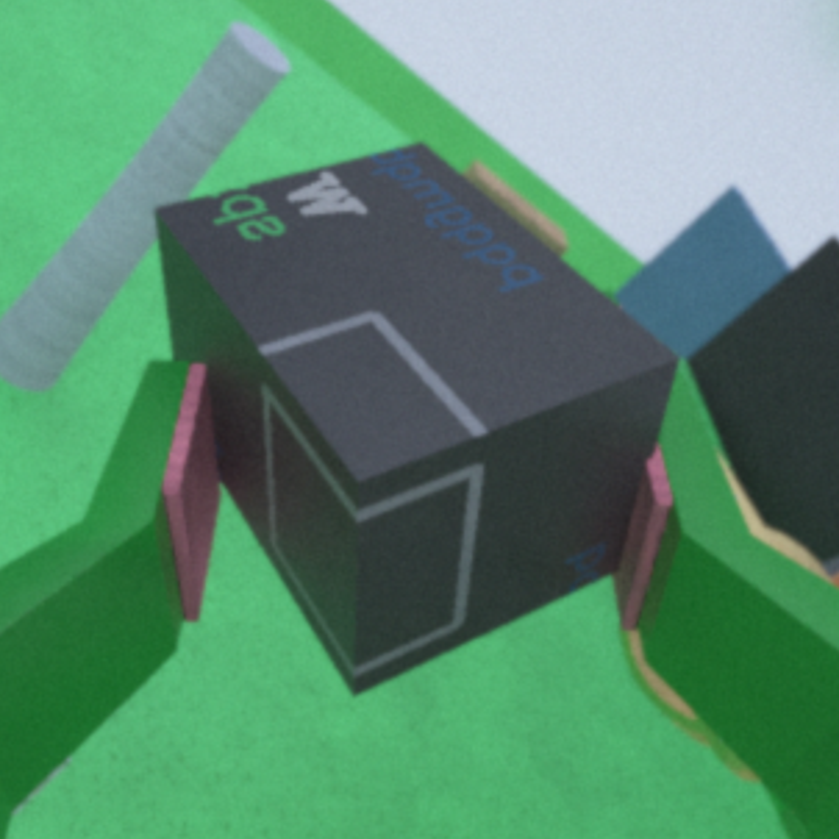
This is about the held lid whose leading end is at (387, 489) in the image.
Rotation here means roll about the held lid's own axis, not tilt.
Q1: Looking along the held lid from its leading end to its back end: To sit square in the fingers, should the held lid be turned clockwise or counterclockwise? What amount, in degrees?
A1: Counterclockwise, 30 deg
